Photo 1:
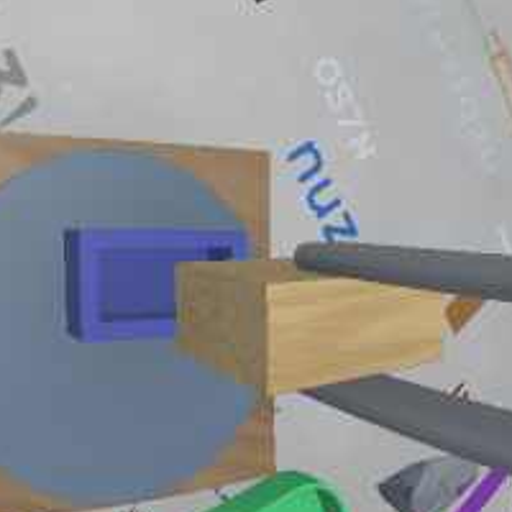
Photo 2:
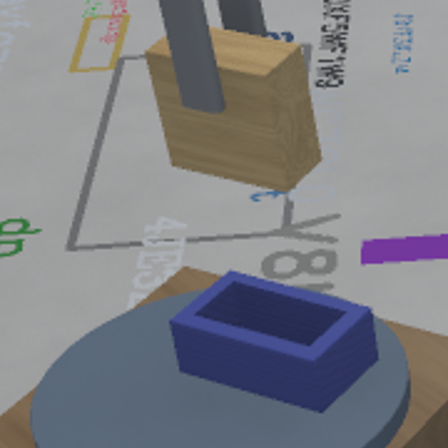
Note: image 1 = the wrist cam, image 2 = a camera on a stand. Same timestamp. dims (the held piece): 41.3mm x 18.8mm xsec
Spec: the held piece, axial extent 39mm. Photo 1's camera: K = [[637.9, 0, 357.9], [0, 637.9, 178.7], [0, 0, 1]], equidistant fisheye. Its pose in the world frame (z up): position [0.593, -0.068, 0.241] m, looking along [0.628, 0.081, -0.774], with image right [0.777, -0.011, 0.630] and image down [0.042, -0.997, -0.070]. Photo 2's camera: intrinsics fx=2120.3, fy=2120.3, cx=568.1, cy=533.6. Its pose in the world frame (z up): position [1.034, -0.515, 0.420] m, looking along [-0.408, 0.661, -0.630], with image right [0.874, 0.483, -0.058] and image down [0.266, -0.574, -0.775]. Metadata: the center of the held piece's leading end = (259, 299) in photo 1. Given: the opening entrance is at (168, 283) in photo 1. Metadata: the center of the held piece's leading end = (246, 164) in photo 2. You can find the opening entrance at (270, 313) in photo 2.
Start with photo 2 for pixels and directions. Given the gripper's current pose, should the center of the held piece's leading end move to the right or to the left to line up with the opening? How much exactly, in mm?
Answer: left, 1 mm

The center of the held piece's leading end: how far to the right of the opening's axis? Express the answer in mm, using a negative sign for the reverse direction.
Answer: 1

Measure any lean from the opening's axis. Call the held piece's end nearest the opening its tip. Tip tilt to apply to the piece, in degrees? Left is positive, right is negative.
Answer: +2°

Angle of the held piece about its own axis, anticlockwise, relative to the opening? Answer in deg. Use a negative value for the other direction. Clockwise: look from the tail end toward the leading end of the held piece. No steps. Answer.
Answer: 1

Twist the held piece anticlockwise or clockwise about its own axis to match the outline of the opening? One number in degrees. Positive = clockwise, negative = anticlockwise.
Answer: 1
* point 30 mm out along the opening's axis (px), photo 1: (211, 291)
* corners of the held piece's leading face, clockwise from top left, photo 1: (174, 262), (331, 254), (331, 330), (176, 349)
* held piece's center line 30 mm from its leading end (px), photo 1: (338, 320)
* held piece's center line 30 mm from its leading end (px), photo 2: (227, 73)
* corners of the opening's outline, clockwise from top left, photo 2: (193, 314), (233, 281), (347, 311), (308, 347)
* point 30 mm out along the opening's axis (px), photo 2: (255, 230)
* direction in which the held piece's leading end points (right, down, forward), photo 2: [0.08, 0.75, 0.66]
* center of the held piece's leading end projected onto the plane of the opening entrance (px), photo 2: (272, 314)
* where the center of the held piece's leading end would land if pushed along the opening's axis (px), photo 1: (171, 283)
